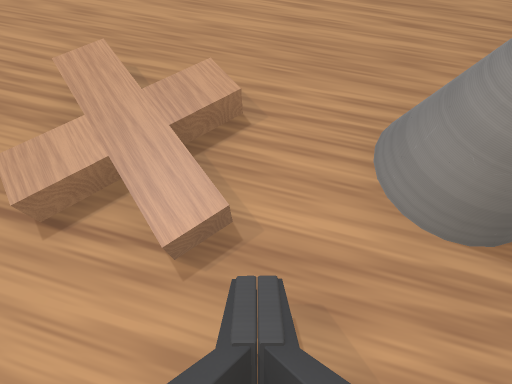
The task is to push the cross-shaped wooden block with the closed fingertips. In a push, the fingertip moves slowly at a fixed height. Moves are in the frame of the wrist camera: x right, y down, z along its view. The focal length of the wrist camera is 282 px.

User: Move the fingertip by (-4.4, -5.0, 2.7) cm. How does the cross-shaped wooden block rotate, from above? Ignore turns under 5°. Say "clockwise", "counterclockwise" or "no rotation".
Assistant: no rotation

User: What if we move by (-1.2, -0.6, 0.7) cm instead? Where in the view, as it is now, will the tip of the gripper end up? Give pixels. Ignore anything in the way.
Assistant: (224, 277)

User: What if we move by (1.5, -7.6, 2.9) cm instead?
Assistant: (290, 104)

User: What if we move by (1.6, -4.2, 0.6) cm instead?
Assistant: (301, 177)
